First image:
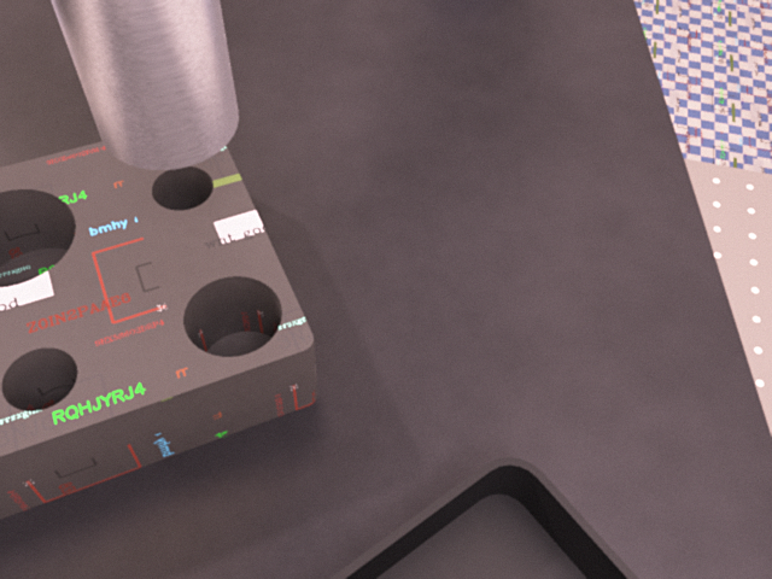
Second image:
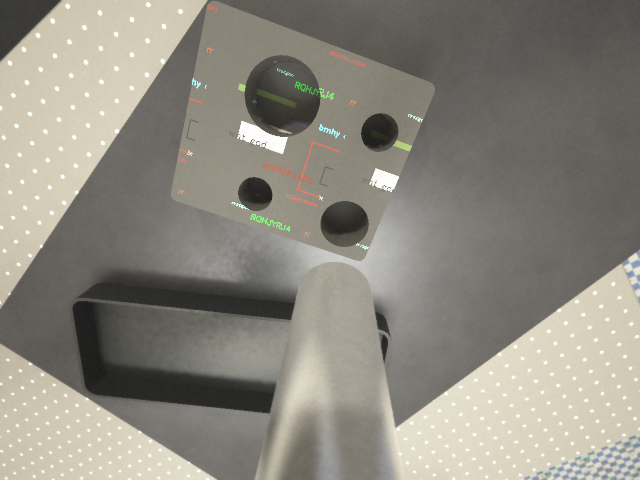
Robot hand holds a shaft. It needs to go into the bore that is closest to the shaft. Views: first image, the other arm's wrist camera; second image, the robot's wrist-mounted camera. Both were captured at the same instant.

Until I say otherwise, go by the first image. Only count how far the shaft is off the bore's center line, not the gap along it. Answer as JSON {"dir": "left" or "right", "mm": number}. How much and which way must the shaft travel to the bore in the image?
{"dir": "right", "mm": 4.6}

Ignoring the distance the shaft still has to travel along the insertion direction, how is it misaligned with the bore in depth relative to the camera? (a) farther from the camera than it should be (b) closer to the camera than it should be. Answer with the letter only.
b

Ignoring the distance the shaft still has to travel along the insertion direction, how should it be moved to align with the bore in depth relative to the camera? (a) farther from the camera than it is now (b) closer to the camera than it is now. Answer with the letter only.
a

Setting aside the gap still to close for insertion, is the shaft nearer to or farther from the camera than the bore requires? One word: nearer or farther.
nearer
